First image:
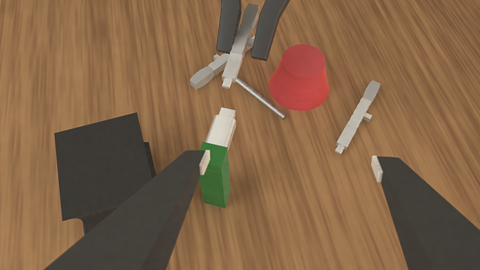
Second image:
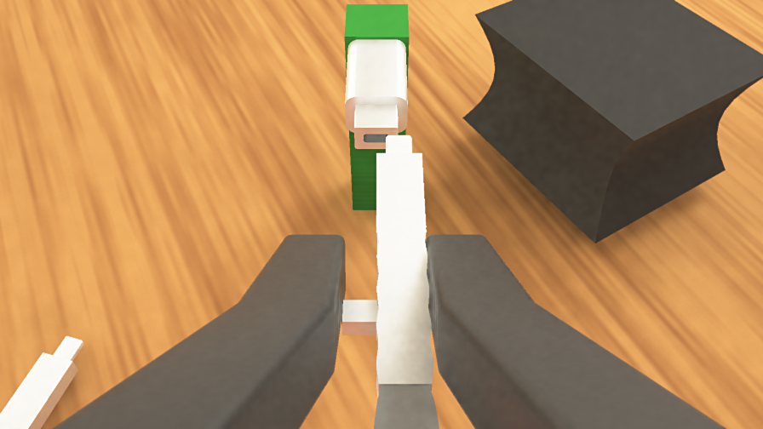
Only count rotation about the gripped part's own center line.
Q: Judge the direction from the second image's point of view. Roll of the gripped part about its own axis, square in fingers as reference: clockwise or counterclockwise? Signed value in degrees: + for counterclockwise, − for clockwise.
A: 0
